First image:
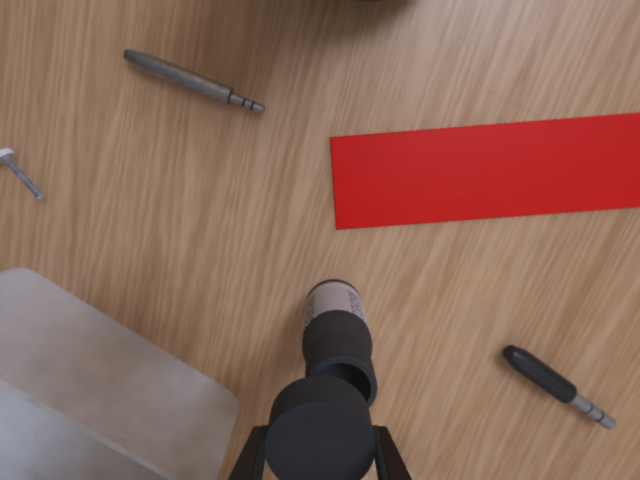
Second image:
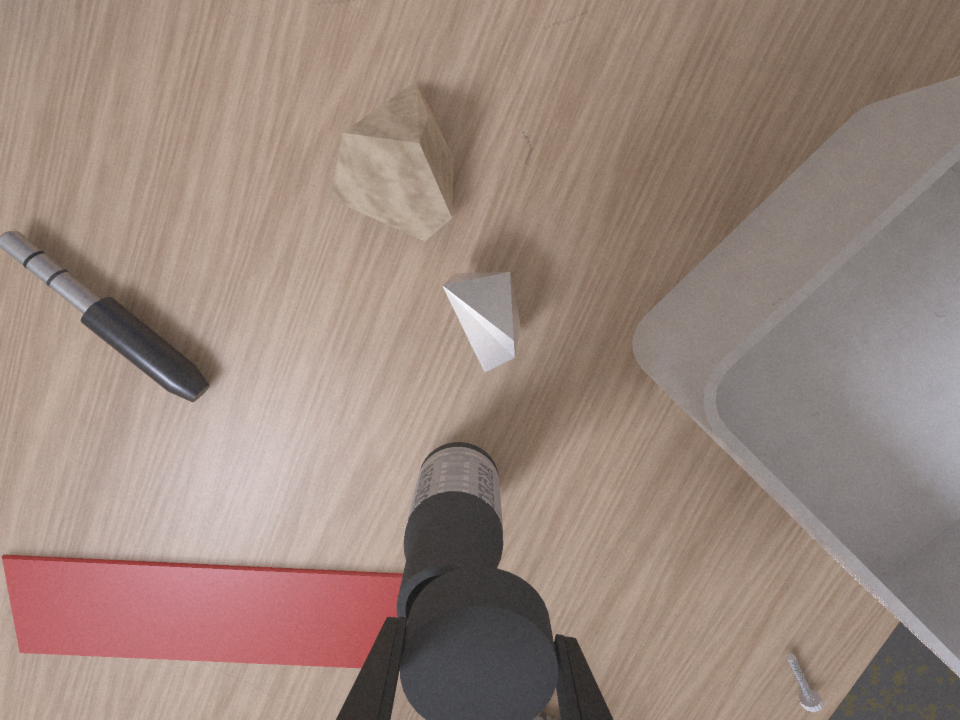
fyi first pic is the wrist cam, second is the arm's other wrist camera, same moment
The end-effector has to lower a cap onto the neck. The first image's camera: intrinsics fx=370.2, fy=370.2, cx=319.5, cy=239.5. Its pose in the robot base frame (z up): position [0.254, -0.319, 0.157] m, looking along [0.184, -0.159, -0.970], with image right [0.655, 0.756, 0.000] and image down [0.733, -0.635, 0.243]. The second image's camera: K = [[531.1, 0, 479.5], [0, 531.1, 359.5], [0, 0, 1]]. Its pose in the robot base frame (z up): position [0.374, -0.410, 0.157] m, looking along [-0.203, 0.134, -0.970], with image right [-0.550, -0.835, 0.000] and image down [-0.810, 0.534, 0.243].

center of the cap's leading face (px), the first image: [320, 418]
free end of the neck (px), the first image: [340, 389]
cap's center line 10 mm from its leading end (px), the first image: [320, 446]
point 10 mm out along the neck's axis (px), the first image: [342, 413]
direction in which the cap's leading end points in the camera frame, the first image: [0.00, -0.24, 0.97]
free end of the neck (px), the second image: [447, 611]
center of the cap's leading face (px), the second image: [479, 627]
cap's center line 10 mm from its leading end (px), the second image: [479, 668]
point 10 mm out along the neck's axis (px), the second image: [444, 647]
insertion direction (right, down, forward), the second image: [0.00, -0.24, 0.97]
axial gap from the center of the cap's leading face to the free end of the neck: 7.8 mm
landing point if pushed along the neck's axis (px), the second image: [479, 600]
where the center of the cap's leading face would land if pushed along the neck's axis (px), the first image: [320, 400]
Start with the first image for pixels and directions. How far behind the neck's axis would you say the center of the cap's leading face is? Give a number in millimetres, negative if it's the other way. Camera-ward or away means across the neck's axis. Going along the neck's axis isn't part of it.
3.2
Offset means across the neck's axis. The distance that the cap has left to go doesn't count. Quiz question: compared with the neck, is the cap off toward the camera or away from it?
Away from it
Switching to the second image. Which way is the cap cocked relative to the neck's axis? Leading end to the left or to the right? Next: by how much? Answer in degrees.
0°
